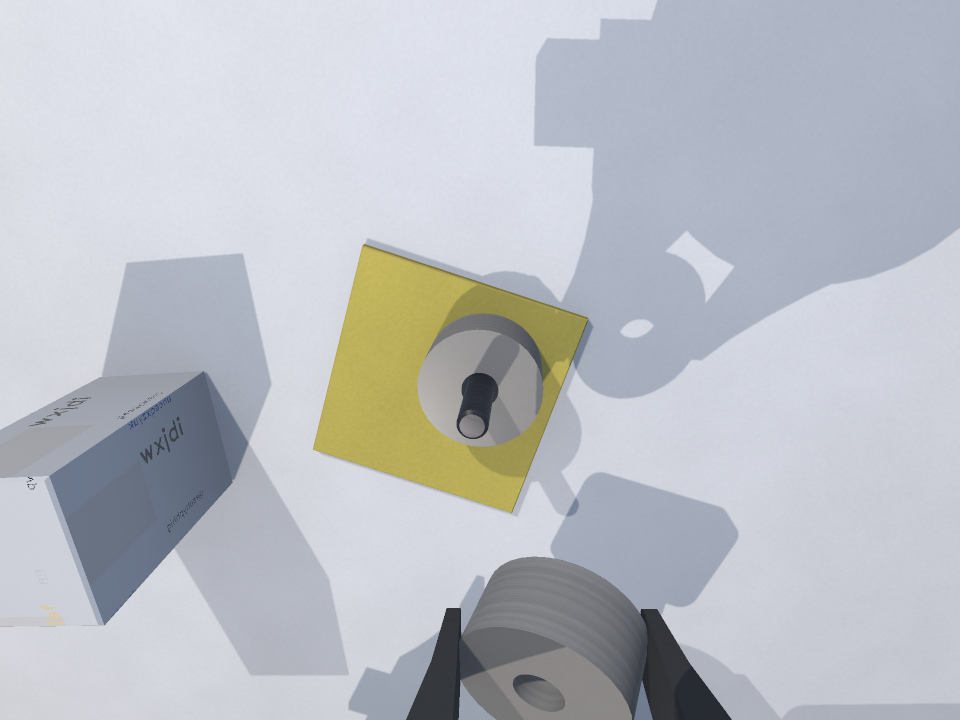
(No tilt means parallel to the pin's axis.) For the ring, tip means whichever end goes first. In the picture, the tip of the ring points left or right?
right
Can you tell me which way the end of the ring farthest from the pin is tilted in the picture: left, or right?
Left
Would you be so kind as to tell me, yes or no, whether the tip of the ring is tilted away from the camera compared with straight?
No
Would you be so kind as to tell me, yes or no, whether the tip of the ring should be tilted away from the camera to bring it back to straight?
Yes
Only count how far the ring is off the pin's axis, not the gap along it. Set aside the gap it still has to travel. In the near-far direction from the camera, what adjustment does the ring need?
Move it nearer the camera.
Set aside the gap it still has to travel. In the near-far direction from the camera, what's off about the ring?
It's too far from the camera.
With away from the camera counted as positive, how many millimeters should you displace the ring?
-22.7 mm
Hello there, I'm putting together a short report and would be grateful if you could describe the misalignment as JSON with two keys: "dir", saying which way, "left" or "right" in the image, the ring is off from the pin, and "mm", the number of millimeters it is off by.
{"dir": "right", "mm": 17.3}
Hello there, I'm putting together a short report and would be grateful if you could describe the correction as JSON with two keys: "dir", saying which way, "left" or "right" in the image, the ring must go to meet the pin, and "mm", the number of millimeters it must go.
{"dir": "left", "mm": 17.3}
